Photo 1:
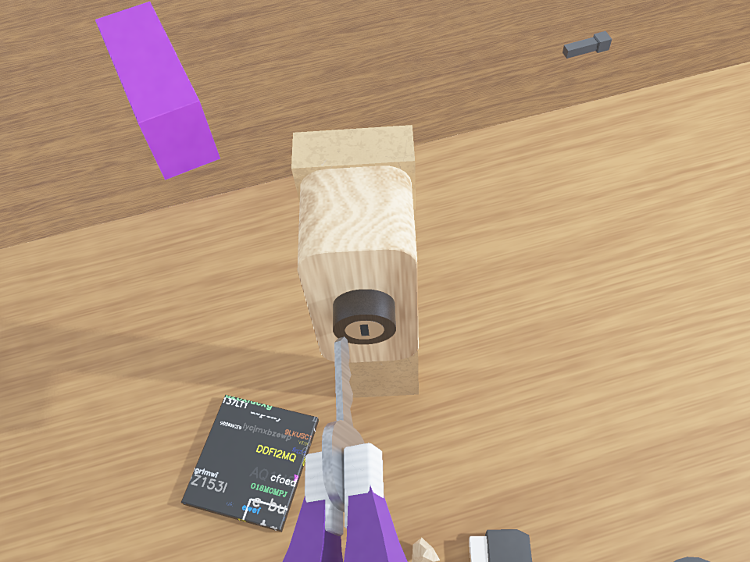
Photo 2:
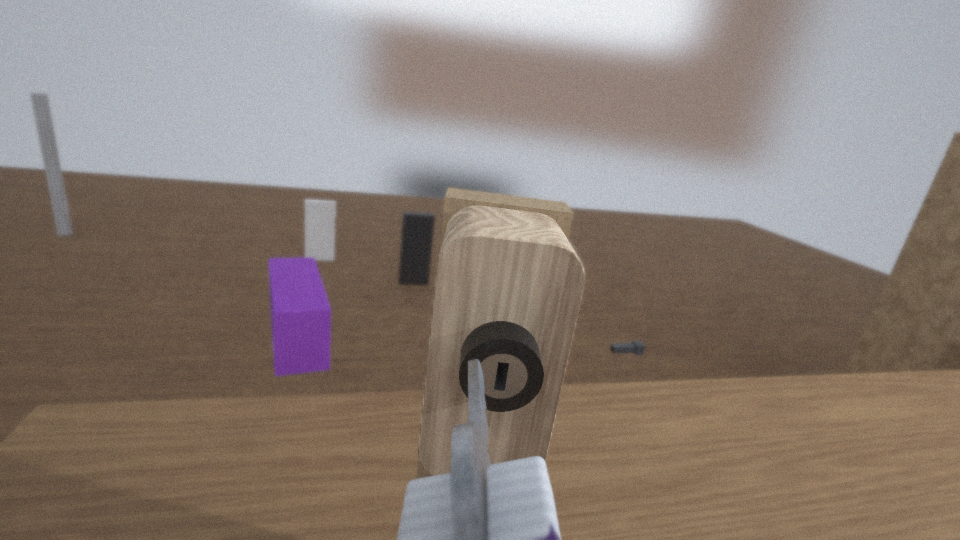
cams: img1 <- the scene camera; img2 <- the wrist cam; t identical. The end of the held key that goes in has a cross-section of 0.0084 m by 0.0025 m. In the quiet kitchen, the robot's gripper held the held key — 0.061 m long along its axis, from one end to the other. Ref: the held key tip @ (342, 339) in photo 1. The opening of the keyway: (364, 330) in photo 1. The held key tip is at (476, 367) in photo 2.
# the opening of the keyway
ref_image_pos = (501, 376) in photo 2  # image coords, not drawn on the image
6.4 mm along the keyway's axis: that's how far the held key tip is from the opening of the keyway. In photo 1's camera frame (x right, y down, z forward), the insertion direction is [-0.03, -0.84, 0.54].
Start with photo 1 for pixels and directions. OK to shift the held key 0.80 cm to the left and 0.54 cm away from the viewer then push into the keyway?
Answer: No. That move goes the wrong way. Twist the held key 21° clockwise, as seen from its back end. Shift the held key 0.80 cm to the right and 0.54 cm away from the viewer. Then slide it straight in.
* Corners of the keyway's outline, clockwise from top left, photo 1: (359, 324), (367, 324), (369, 335), (361, 335)
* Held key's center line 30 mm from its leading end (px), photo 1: (345, 418)
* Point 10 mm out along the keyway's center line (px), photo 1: (365, 354)
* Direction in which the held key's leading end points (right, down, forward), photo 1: [-0.06, -0.84, 0.55]
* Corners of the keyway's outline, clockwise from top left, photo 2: (498, 362), (509, 363), (504, 390), (493, 389)
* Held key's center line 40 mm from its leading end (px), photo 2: (481, 487)
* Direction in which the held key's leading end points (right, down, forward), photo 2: [-0.03, -0.34, 0.94]
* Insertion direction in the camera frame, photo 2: [0.00, -0.35, 0.94]
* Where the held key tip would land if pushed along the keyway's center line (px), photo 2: (476, 354)
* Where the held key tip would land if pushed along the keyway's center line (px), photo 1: (342, 323)
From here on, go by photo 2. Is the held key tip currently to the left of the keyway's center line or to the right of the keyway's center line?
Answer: Left
